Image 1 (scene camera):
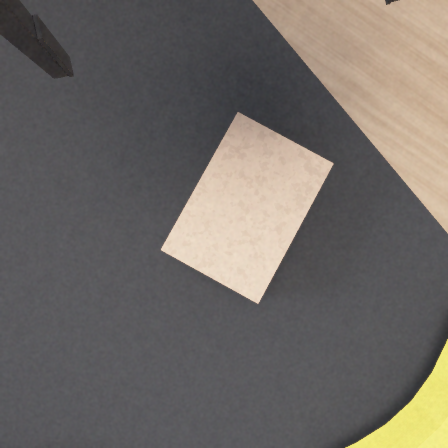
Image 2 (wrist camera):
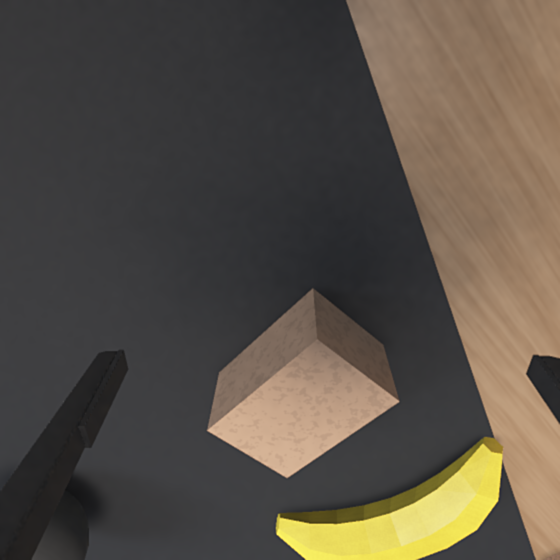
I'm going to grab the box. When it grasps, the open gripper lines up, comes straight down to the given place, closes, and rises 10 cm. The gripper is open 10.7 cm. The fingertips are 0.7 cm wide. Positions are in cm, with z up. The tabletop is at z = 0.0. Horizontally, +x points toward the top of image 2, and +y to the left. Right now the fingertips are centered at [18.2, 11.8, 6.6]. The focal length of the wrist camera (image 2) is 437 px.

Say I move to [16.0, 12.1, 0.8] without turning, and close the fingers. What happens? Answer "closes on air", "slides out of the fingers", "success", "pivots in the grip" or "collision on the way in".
slides out of the fingers

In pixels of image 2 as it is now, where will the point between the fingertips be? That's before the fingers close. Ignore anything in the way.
[306, 307]

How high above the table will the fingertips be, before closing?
0.8 cm

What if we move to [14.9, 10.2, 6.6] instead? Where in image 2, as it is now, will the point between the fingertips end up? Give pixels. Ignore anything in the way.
[373, 444]

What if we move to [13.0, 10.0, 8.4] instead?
[381, 540]
